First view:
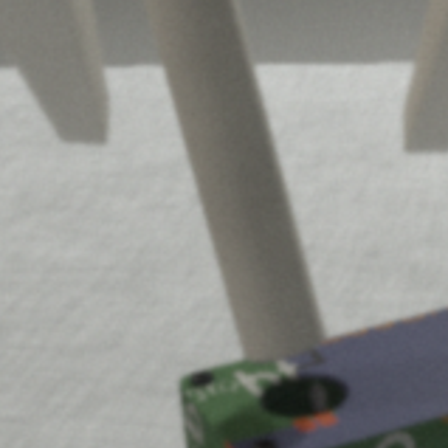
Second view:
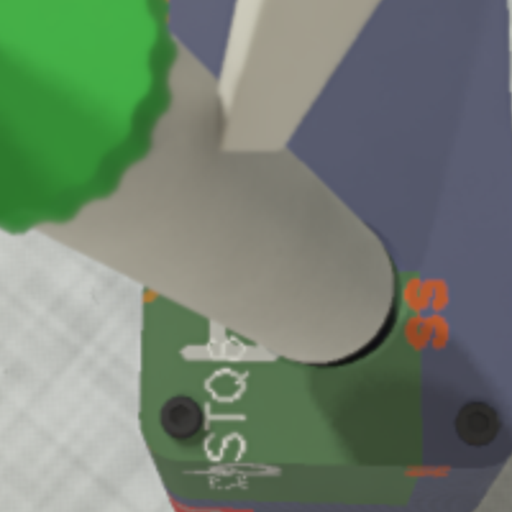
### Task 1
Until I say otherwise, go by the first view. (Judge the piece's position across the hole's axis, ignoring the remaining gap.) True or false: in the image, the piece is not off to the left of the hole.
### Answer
False
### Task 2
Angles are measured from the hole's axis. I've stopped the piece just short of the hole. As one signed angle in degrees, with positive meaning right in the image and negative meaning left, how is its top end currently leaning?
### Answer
-10.5°
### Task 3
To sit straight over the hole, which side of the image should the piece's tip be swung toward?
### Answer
Left
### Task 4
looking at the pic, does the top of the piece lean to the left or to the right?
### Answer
left
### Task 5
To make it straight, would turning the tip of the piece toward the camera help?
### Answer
No
